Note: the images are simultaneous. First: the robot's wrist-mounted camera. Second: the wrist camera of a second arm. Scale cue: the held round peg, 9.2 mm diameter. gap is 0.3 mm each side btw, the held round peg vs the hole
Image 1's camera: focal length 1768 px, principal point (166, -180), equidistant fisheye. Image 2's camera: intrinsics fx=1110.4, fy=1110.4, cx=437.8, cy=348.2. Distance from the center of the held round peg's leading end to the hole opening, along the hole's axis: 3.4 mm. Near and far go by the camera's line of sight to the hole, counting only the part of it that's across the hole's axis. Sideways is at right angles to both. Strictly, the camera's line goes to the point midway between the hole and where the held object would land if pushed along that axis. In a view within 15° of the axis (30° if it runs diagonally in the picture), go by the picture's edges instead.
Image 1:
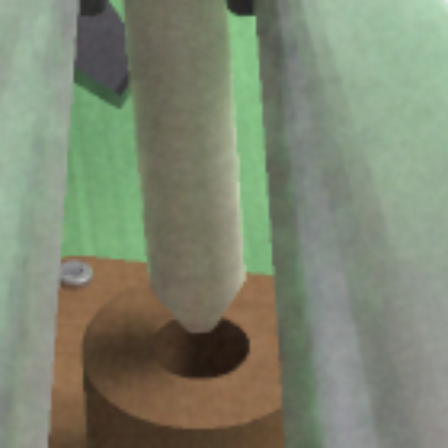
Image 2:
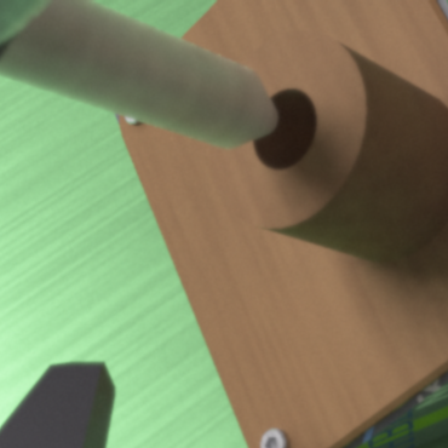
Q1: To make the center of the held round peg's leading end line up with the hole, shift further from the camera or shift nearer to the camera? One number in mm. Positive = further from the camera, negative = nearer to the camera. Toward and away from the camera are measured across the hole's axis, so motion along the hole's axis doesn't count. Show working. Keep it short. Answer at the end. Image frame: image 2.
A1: Image 2: leading end at (265, 119), hole at (284, 129)
Image 1: leading end at (200, 321), hole at (200, 346)
Let g be the gap along the axis, d the offset away from image 2's camera, and s the offset downward in image 2
s ≈ -0.2 mm
In image 2 it looks 2.3 mm out along the axis: 0.69 g + 0.72 d = 2.3
In image 1 it looks 0.0 mm across the axis (right is positive): 0.92 d - 0.39 s = 0.0
Solving: g = 3.4 mm, d = -0.1 mm
=> +0.1
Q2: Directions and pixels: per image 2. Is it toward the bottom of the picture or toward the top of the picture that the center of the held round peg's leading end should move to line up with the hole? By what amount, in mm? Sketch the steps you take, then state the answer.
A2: Leading end at (265, 119), hole at (284, 129)
Gap along the axis ≈ 3.4 mm
Pushed straight in, it lands at (285, 128)
Its miss has a component of 1.4 px toward the top of the picture
Scale that way ≈ 8.64 px/mm
Offset = 1.4 / 8.64 = 0.2 mm
=> down, 0.2 mm
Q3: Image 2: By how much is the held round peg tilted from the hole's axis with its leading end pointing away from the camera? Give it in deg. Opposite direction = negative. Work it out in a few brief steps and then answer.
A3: If it were straight, the held round peg would be seen about 45° from end-on
It's seen about 43° from end-on
Its back end leans 45 - 43 = 2° nearer to the camera, so its leading end points further from the camera
=> +2
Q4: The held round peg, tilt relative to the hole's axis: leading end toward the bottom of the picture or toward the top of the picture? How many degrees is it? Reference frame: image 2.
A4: up, 2 deg
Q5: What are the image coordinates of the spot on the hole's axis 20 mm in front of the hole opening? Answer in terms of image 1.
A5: (198, 186)
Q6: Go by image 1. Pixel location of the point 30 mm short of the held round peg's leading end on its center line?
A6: (180, 63)
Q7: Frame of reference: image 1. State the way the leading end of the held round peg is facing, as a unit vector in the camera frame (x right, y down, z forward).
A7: [0.07, 0.91, 0.41]
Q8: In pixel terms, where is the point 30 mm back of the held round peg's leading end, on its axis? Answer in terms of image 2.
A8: (51, 38)
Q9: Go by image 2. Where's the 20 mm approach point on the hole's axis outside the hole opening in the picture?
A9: (156, 74)
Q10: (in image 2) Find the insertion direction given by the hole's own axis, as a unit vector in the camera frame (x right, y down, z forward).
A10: [0.54, 0.11, 0.84]
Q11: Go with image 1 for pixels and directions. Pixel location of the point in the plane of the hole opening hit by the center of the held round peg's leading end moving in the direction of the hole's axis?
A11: (200, 347)
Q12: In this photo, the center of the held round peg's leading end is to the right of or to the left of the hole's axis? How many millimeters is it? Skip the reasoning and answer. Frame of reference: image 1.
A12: 0.0 mm
